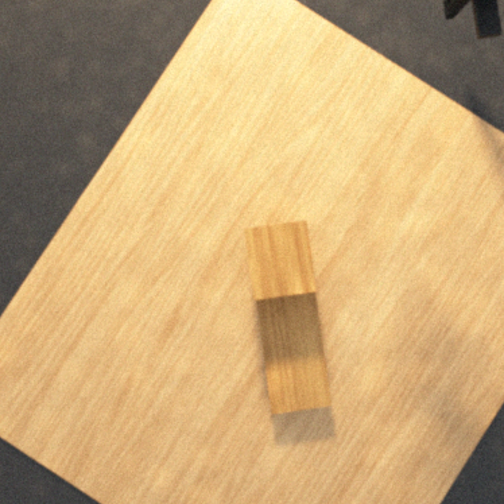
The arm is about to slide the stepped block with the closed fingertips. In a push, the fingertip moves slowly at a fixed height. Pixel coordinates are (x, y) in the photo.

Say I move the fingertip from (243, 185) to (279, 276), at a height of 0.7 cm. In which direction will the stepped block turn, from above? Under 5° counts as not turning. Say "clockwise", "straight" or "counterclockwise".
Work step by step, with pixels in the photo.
In the photo, it goes mostly down.
The center of mass is at (285, 294).
The push's line passes through the center of mass.
Pushing down, through the center of mass, slides it with almost no turn.
Answer: straight
